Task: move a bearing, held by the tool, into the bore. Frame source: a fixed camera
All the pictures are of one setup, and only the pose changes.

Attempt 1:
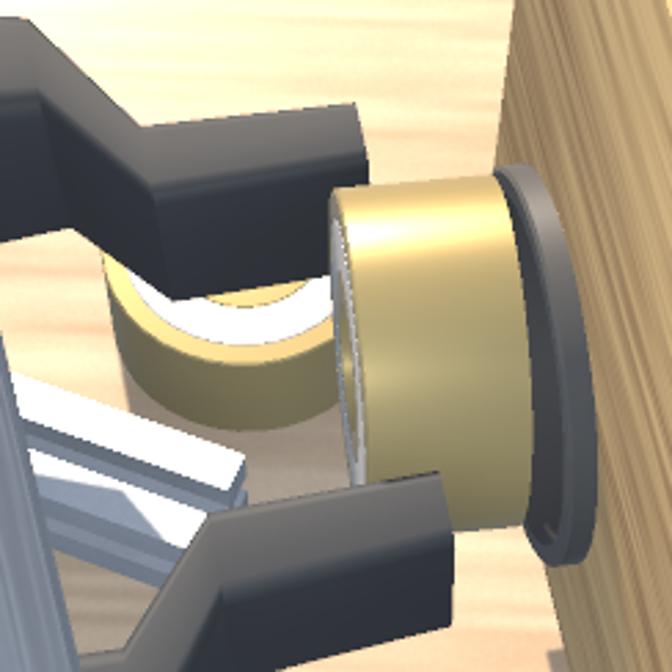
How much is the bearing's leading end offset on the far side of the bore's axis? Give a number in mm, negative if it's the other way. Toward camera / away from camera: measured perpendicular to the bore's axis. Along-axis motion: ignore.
1.8
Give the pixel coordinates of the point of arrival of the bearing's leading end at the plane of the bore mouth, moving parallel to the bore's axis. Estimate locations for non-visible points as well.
(514,350)
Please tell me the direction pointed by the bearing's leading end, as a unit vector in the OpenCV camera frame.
[0.99, -0.10, 0.03]

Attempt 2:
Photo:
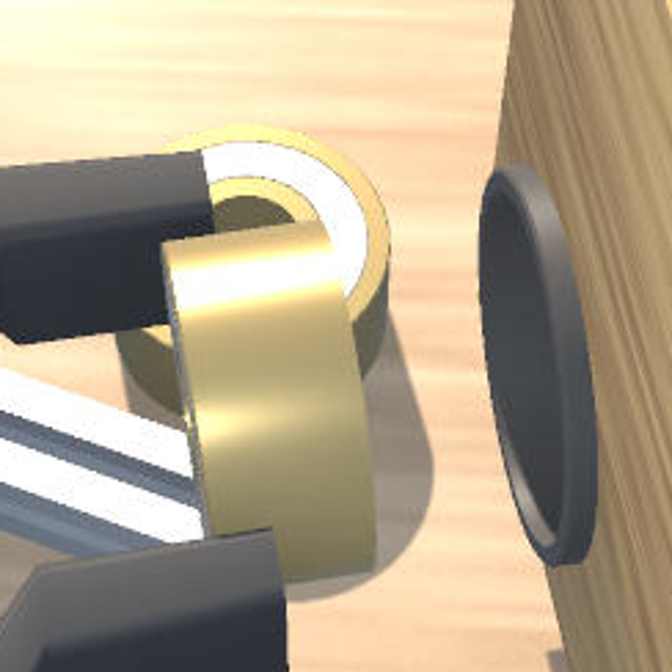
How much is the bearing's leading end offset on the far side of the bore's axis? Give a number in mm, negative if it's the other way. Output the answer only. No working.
0.0
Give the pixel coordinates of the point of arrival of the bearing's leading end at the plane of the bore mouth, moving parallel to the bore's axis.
(520,370)
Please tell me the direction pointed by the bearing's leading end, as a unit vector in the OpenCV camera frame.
[0.99, -0.16, 0.06]

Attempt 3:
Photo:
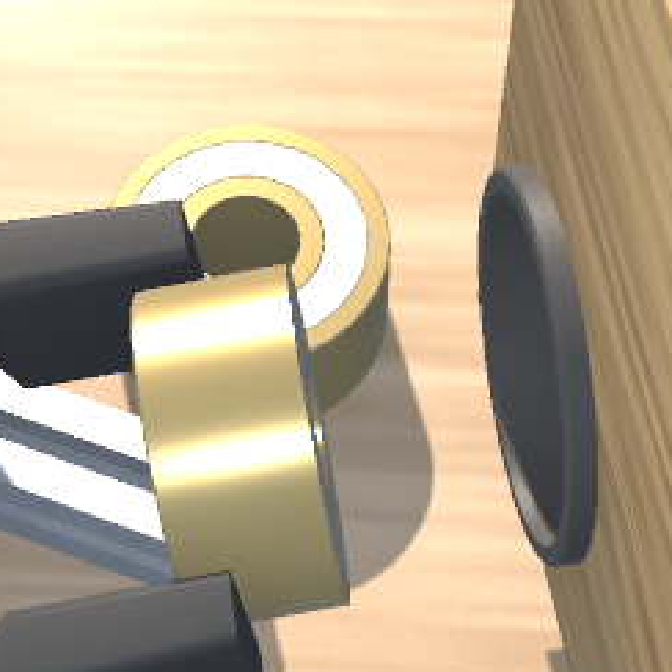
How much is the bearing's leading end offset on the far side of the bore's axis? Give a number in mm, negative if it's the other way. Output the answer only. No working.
5.7
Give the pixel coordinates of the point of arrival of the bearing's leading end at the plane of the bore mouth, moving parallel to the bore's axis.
(515,405)
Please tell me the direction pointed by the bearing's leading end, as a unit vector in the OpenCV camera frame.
[0.98, -0.17, -0.07]
